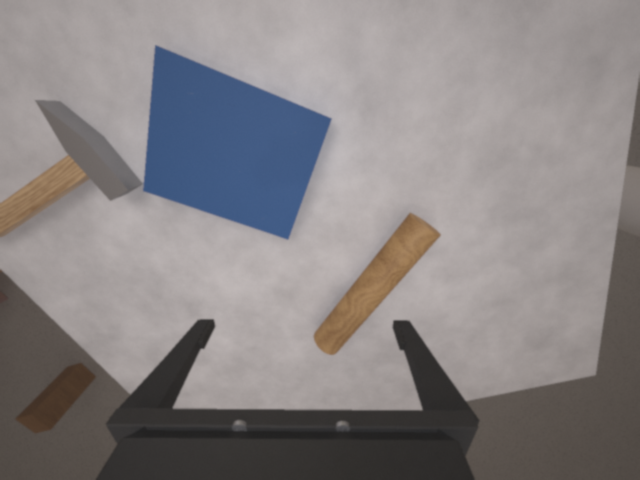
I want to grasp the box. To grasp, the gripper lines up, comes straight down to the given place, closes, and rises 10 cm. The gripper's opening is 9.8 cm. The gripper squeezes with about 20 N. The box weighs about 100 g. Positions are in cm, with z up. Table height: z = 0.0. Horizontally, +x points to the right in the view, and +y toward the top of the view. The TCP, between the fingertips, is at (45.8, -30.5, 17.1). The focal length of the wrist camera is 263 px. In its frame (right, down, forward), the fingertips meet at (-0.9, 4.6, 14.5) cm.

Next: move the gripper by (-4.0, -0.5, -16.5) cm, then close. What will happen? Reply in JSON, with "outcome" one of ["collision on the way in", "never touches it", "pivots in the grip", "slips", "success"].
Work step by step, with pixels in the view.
Open fingertips: (233, 220) and (320, 220)
Their height above the table: 0.7 cm
Way in: clear.
The fingers overlap it by 1.4 cm from their tips.
They meet a corner or a slope.
That's too steep for friction to hold.
Answer: {"outcome": "slips"}
